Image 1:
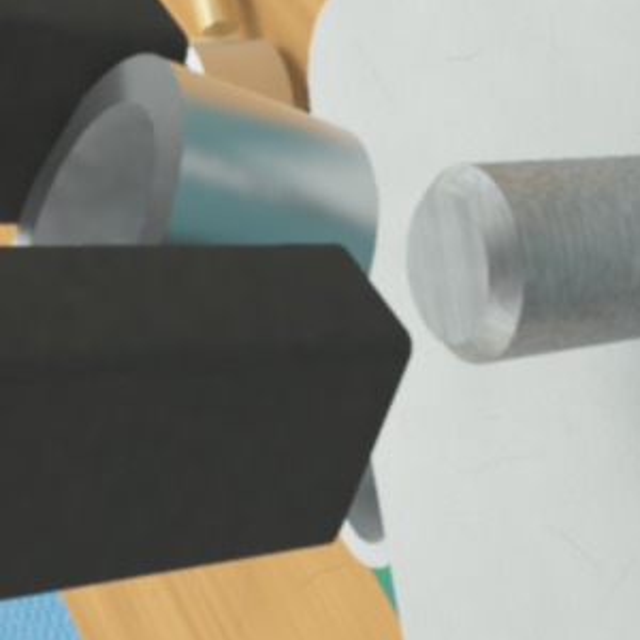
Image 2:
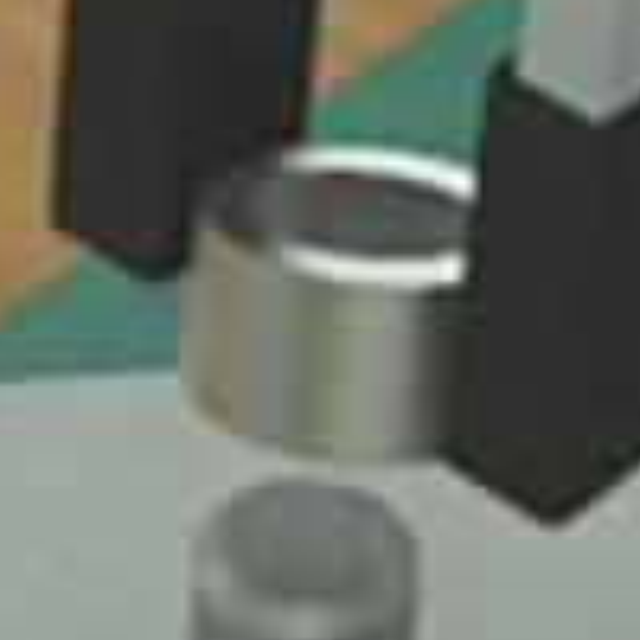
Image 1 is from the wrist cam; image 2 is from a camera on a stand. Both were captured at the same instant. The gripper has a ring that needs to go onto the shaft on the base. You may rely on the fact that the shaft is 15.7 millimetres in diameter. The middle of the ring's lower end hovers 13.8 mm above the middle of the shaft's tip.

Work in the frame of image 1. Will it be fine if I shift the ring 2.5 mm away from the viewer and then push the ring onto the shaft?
Not yet. Tilt the ring's rear end 21 deg toward the bottom of the picture and 5 deg away from the viewer, pivoting on its leading end. Then make that move, and push it straight on.
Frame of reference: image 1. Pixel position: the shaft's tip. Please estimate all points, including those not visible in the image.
(445, 266)
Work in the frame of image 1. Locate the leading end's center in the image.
(283, 279)
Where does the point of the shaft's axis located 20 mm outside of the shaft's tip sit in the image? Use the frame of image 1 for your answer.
(175, 295)
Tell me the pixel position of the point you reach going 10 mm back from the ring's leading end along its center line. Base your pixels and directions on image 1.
(139, 238)
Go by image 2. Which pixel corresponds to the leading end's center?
(348, 397)
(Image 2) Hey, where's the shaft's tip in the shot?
(306, 541)
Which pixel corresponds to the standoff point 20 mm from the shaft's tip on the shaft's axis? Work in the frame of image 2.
(312, 333)
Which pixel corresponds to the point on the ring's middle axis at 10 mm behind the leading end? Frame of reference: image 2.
(364, 259)
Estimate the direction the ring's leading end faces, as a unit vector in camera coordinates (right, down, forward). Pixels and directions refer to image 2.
[-0.09, 0.91, 0.41]
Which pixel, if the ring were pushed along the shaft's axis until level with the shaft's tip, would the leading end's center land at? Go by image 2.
(343, 539)
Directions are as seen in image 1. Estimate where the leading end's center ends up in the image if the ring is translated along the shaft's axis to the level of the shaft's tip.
(462, 260)
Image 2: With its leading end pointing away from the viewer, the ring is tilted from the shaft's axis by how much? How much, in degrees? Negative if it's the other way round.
-21
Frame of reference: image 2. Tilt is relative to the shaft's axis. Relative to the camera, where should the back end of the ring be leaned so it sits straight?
Toward the camera
